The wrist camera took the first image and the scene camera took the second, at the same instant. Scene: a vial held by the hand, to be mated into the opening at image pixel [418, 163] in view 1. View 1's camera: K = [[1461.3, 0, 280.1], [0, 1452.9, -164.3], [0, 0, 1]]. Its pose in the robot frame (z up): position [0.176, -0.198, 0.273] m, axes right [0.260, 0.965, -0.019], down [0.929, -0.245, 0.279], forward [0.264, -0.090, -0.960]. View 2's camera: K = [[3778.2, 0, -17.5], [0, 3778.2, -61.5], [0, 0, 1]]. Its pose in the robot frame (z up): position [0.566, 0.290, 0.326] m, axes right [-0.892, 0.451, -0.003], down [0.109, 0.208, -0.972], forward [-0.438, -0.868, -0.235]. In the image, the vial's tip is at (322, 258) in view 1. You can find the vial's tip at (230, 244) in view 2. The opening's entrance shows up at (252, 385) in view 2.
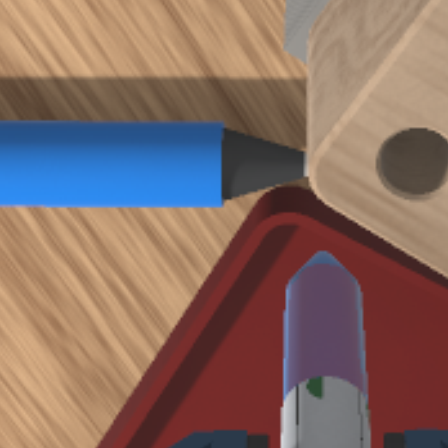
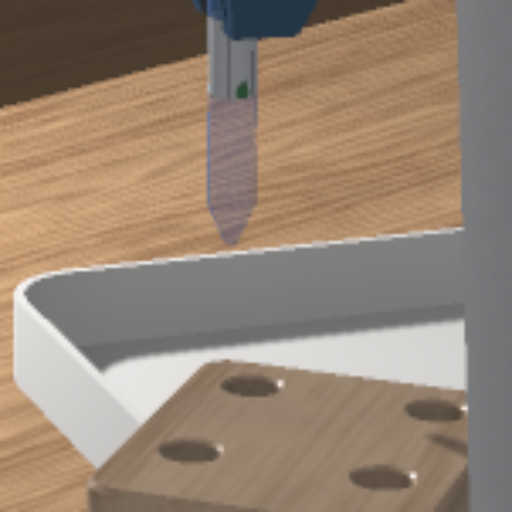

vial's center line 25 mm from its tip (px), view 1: (325, 407)
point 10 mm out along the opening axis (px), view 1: (424, 205)
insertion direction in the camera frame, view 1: [0.02, -0.28, 0.96]
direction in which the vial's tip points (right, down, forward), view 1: [0.02, -0.28, 0.96]
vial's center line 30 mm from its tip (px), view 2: (232, 68)
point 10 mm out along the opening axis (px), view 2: (253, 327)
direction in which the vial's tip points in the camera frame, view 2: [0.00, 0.97, 0.24]
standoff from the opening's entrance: 0.0203 m
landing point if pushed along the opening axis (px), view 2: (229, 361)
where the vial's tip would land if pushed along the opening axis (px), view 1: (321, 167)
